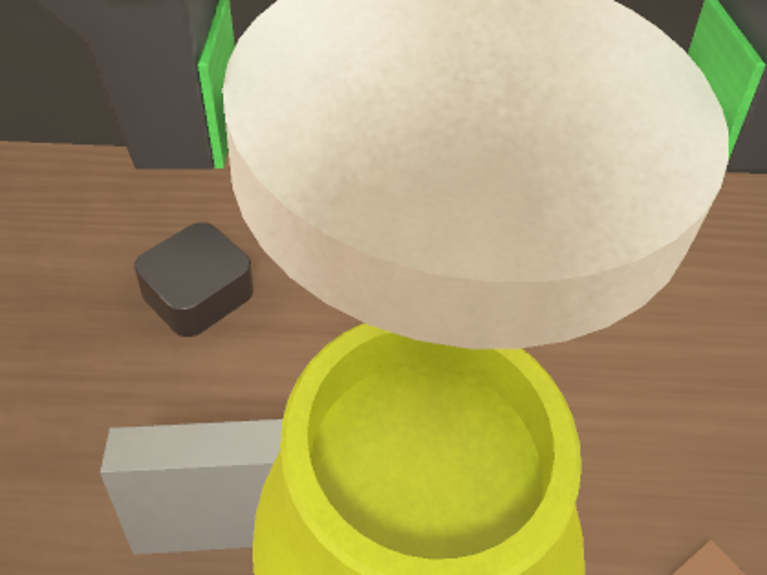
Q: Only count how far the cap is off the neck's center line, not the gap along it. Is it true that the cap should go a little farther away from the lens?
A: No

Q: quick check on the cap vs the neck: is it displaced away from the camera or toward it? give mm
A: away from the camera, 3 mm

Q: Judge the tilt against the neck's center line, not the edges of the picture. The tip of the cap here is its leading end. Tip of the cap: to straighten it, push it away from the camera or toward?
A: Toward

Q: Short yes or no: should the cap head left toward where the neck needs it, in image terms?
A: No

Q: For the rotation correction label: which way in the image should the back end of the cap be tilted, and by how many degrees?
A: Left, 2°

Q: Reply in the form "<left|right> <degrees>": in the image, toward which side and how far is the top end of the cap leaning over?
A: right 2

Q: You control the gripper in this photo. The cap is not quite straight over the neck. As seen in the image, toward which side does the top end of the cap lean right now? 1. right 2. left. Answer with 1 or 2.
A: 1
